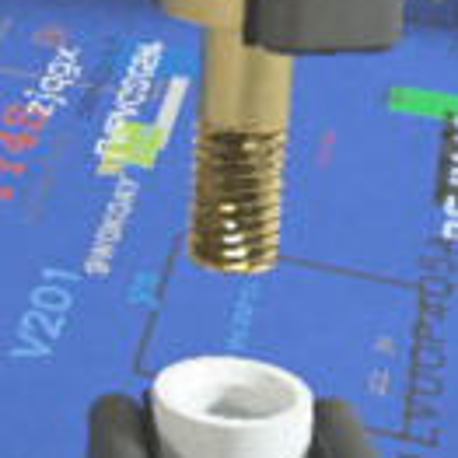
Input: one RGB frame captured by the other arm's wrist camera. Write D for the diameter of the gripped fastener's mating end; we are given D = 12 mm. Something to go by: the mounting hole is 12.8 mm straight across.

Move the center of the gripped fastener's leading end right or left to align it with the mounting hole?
Right
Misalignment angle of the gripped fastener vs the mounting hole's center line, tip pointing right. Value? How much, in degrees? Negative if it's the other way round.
-1
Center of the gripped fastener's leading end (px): (230, 259)
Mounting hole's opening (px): (233, 390)
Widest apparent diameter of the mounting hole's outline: 98 px
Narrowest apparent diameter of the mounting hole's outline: 42 px
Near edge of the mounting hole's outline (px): (232, 412)
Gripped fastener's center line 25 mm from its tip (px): (245, 72)
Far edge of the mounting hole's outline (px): (234, 370)
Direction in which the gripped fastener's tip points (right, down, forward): [-0.04, 0.97, 0.23]
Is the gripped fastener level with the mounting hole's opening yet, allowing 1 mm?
No
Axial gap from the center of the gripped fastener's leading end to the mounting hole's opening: 17.9 mm
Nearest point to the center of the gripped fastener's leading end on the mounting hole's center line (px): (240, 262)
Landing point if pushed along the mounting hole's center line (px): (222, 386)
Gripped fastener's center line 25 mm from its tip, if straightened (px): (240, 71)
